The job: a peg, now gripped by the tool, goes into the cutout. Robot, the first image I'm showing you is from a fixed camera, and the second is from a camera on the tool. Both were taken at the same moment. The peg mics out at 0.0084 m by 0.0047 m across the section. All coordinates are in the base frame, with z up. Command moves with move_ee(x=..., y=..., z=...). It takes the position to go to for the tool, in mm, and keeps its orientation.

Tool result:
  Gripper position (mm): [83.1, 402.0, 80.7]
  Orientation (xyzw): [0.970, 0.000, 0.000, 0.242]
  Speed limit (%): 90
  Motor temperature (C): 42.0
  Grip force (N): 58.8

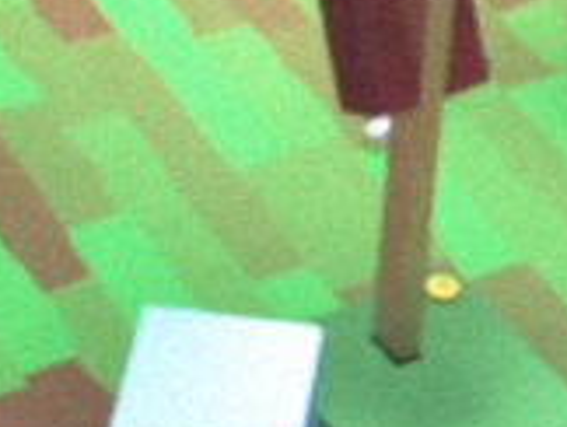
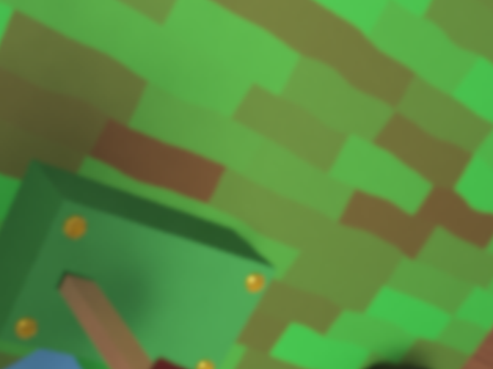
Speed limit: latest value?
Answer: 90%
